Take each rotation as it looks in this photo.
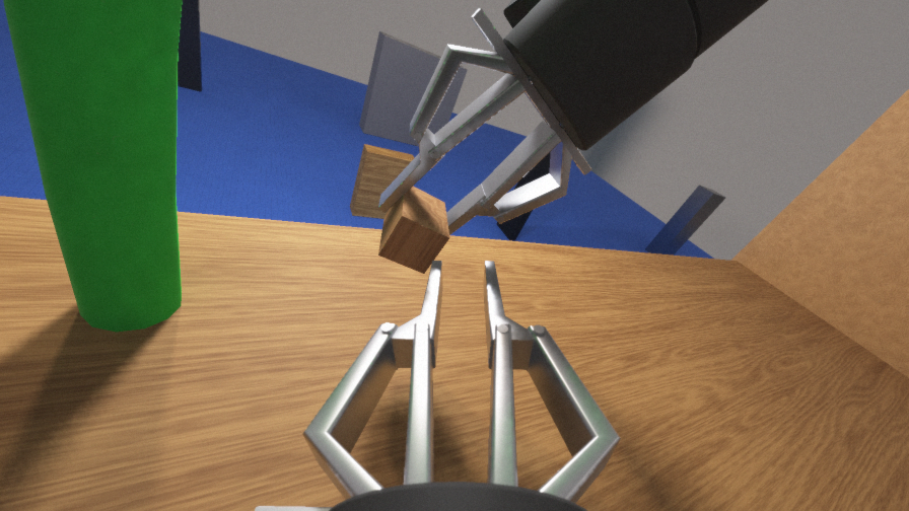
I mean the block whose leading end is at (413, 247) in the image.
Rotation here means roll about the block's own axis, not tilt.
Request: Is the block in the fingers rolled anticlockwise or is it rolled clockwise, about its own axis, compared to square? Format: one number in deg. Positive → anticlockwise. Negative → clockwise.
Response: +15
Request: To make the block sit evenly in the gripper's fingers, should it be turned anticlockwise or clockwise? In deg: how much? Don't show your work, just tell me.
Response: clockwise, 15 degrees
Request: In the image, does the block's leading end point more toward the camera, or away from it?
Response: toward
